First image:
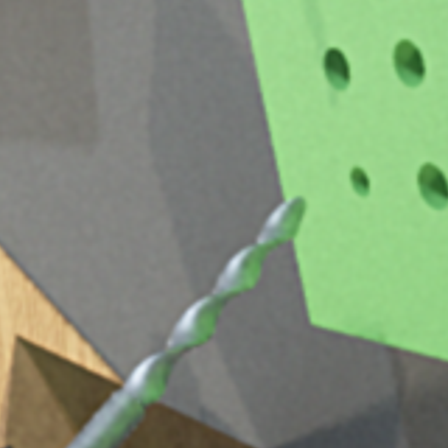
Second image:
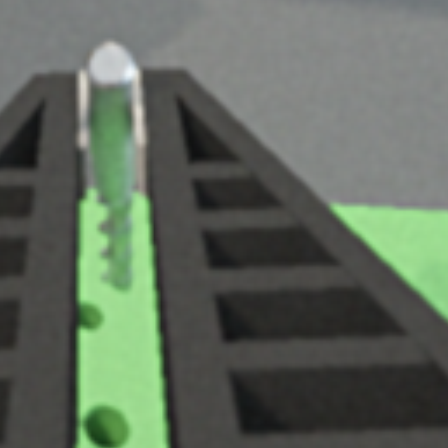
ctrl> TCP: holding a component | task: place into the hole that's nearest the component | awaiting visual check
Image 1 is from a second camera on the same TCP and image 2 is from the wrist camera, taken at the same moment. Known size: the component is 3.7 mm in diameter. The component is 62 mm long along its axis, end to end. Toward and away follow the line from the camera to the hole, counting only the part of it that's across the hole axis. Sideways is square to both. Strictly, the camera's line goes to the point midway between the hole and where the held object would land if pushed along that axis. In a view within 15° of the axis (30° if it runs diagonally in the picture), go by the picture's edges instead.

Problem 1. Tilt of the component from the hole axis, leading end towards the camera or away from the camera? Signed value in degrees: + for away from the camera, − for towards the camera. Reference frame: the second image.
28
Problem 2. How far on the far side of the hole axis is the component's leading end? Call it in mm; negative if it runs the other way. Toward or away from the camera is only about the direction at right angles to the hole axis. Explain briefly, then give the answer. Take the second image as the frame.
The second image: leading end at (116, 281), hole at (87, 316)
The first image: leading end at (299, 207), hole at (360, 181)
Let g be the gap along the axis, d the offset away from the second image's camera, and s the offset to the right in the second image
s ≈ 1.3 mm
In the second image it looks 4.7 mm out along the axis: 0.63 g + 0.78 d = 4.7
In the first image it looks 0.7 mm across the axis (down is positive): -0.66 d - 0.75 s = 0.7
Solving: g = 10.6 mm, d = -2.5 mm
Answer: -2.5
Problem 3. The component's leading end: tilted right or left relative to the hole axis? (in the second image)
Right
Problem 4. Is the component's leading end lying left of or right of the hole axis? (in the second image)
Right
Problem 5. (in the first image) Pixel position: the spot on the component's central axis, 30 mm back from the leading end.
(154, 375)
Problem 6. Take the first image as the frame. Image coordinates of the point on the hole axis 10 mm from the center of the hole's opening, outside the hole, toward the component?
(290, 203)
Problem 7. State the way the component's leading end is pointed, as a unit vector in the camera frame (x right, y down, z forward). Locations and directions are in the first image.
[0.60, -0.53, 0.61]
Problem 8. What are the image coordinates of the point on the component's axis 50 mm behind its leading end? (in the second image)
(111, 120)
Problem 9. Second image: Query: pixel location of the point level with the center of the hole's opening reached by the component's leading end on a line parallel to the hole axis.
(90, 338)
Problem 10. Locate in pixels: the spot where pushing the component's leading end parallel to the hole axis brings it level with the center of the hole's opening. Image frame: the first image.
(374, 183)
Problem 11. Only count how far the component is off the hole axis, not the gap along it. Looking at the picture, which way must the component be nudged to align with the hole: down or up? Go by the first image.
Up
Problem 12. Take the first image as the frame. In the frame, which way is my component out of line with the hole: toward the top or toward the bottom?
bottom
